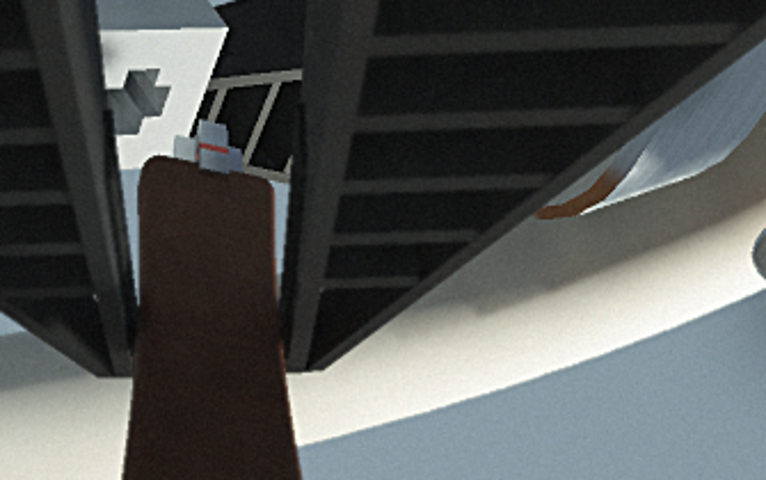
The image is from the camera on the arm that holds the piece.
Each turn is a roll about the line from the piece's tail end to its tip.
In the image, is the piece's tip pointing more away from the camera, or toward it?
away

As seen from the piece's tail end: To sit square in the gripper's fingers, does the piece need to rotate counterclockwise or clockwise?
counterclockwise
